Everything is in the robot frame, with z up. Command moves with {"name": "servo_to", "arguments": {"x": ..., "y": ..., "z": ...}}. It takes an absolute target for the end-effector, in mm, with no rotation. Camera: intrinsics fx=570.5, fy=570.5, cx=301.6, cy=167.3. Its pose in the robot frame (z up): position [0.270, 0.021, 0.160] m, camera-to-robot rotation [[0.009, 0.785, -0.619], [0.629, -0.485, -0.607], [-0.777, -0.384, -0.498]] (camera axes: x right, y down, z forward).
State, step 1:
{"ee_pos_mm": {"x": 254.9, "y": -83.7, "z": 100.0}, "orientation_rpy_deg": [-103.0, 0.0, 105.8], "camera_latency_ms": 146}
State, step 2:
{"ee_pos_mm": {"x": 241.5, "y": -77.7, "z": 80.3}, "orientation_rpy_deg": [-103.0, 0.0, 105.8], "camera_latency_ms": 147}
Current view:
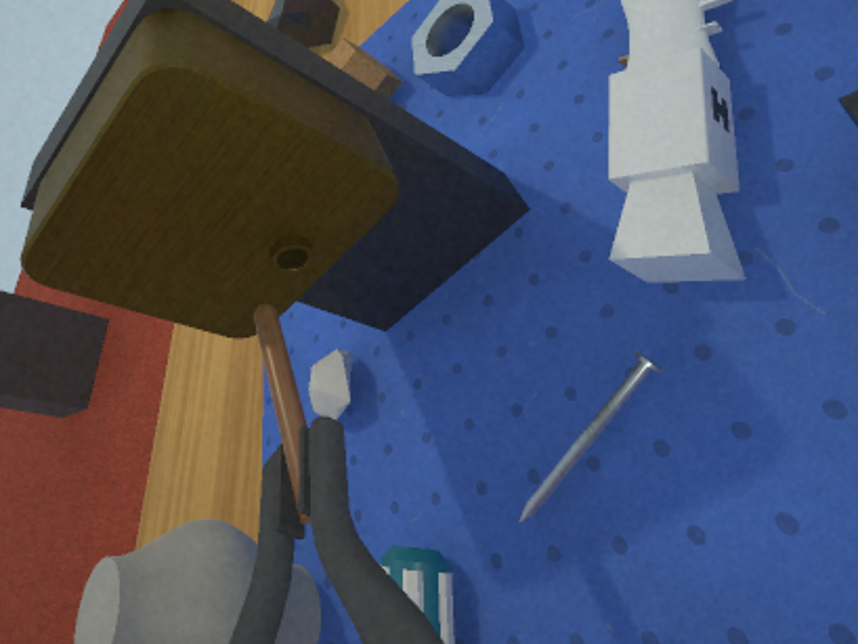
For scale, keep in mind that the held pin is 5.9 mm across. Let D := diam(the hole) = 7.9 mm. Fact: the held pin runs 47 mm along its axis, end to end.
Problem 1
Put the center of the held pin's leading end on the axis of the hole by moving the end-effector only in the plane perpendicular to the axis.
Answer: {"name": "servo_to", "arguments": {"x": 238.7, "y": -67.7, "z": 77.4}}

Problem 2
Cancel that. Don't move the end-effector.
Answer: {"name": "servo_to", "arguments": {"x": 241.5, "y": -77.7, "z": 80.3}}

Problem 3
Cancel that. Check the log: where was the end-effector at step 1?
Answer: {"x": 254.9, "y": -83.7, "z": 100.0}

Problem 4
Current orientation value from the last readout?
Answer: [-103.0, 0.0, 105.8]
